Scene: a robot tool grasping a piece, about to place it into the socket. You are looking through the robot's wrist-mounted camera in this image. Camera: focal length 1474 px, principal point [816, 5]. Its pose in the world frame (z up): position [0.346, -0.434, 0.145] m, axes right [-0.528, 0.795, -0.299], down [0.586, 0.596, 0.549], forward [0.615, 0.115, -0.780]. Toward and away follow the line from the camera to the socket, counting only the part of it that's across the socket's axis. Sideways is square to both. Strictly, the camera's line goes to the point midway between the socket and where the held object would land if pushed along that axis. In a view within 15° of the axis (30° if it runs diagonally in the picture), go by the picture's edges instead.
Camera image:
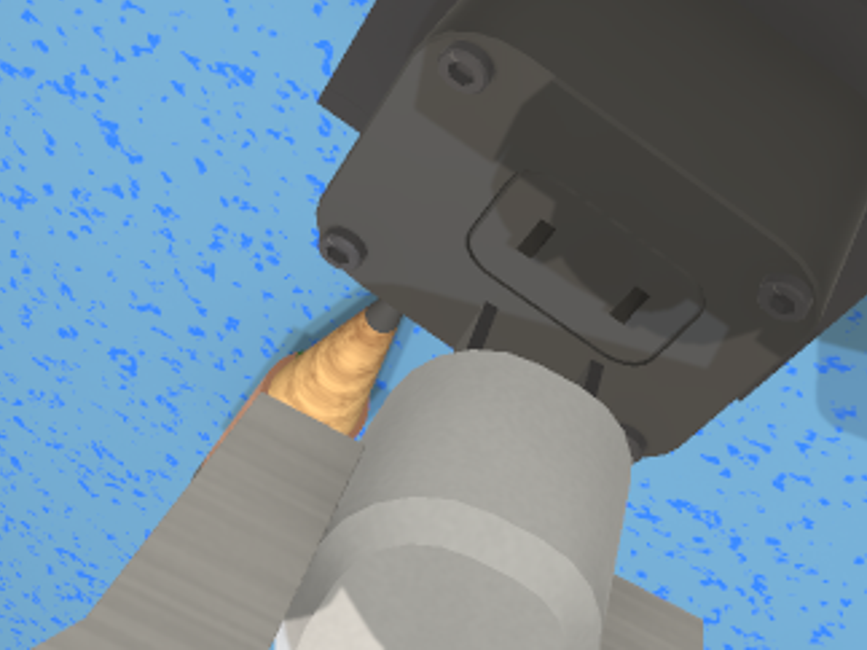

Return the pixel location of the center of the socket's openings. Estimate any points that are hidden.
[583, 272]

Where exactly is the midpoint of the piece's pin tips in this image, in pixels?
[531, 353]

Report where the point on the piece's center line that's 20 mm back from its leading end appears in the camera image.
[491, 472]

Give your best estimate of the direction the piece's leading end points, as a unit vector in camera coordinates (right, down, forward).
[0.00, -0.33, 0.94]

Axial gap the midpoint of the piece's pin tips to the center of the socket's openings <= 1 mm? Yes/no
no

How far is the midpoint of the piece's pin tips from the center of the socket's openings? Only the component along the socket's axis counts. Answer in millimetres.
11 mm

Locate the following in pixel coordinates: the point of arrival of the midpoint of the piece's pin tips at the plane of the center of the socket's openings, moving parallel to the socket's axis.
[576, 280]

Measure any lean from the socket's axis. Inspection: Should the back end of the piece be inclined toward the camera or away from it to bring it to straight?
The back end should be inclined 22° away from the camera.

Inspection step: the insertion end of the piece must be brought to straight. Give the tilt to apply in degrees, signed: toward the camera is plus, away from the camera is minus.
22°

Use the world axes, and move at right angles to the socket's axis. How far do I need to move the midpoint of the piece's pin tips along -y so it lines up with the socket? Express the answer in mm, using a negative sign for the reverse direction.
0

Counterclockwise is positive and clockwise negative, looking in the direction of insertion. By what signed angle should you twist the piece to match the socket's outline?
-3°

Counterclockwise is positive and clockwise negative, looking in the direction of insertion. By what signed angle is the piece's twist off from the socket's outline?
+3°

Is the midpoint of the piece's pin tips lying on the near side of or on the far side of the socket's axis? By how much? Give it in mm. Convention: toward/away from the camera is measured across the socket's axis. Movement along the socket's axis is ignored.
2 mm to the far side

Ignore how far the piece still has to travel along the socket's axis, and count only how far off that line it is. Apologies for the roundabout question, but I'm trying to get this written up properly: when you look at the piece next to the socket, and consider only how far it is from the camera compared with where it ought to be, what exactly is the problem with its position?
It's too far from the camera

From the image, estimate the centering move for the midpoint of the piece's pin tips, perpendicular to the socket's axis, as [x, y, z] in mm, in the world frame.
[-1.8, 0.0, 0.0]

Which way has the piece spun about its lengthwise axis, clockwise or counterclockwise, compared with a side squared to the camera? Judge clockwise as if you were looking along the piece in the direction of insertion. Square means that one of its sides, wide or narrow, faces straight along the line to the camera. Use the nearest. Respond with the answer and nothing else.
clockwise

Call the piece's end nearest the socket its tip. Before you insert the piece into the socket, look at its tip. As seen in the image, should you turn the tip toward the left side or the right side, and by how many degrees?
The right side, 8 degrees

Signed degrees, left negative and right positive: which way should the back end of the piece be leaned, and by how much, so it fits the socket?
-8°

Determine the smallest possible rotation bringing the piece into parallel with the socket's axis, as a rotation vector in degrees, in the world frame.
[5, 23, 0]

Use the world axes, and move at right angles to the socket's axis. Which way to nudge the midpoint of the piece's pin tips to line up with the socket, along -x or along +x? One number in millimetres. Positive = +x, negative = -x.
-2
